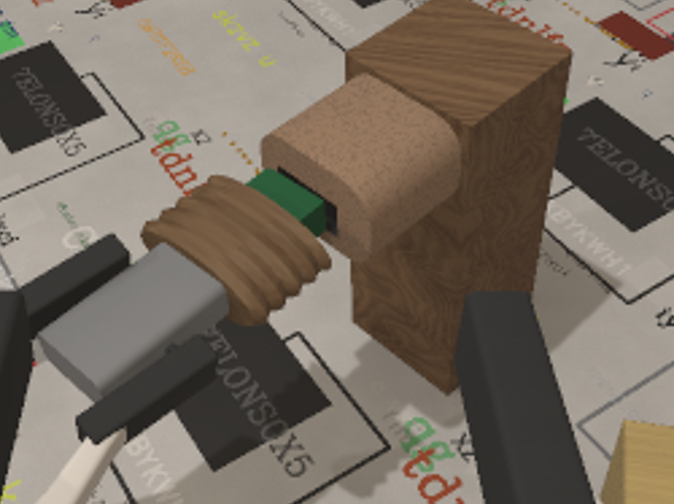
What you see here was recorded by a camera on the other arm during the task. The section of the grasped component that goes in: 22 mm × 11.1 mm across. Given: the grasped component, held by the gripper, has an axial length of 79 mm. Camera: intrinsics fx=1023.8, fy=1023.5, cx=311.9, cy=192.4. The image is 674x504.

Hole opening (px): (307, 201)
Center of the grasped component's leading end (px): (298, 197)
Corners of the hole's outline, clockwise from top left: (279, 167), (334, 206), (336, 235), (281, 196)
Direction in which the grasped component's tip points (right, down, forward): [0.69, -0.54, 0.49]
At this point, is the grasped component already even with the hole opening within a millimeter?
Yes
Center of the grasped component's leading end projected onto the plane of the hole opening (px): (299, 196)
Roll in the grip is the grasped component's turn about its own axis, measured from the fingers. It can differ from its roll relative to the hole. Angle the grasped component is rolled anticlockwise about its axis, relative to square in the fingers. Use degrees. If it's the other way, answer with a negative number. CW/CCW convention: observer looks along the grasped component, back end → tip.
15.5
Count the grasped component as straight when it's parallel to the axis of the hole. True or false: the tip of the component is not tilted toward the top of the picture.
False
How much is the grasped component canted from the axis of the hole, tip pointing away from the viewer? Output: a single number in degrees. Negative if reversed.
1.3
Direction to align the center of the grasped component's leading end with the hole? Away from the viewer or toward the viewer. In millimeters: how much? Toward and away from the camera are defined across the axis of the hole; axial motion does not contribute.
Toward, 2.1 mm
